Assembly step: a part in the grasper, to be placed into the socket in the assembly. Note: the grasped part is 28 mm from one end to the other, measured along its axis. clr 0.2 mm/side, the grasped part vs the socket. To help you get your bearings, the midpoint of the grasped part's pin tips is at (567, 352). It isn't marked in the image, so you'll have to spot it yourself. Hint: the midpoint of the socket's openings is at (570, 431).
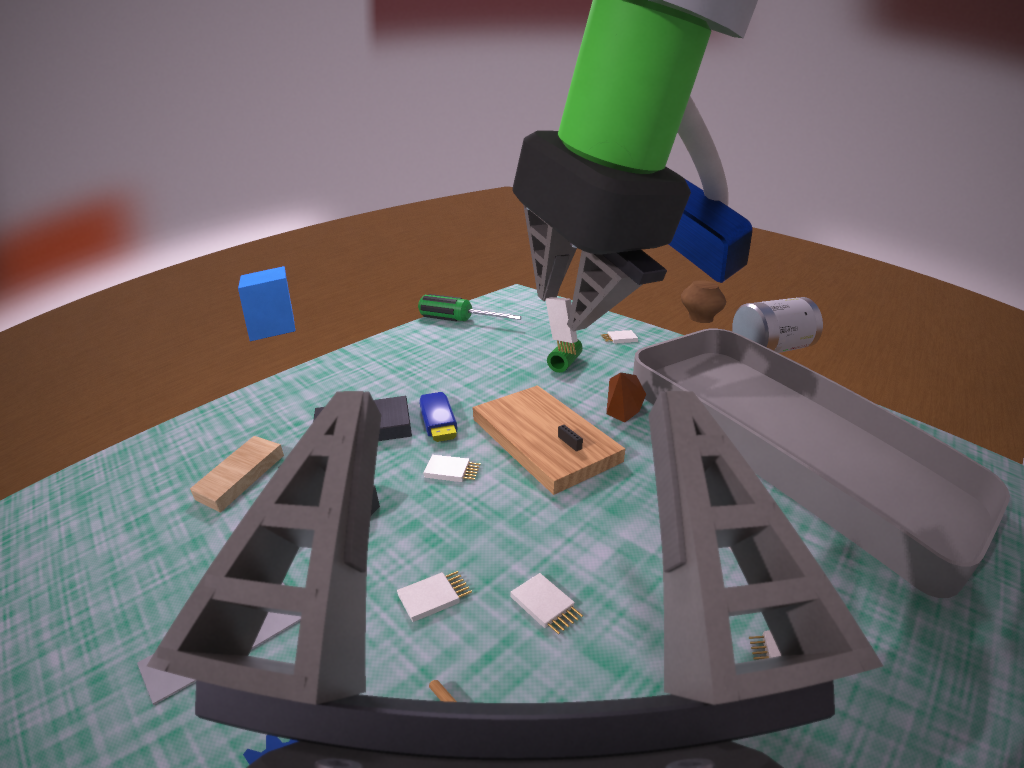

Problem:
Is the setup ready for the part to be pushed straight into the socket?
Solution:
No. Tilt the part's upper end 11° right and 9° to the near side, pivoting on its bottom. Shift the part 4 mm right and 3 mm to the near side. Then guide it straight in.
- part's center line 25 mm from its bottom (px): (558, 304)
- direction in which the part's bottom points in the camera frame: [0.19, 0.93, 0.33]
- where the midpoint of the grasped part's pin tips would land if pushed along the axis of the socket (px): (564, 428)
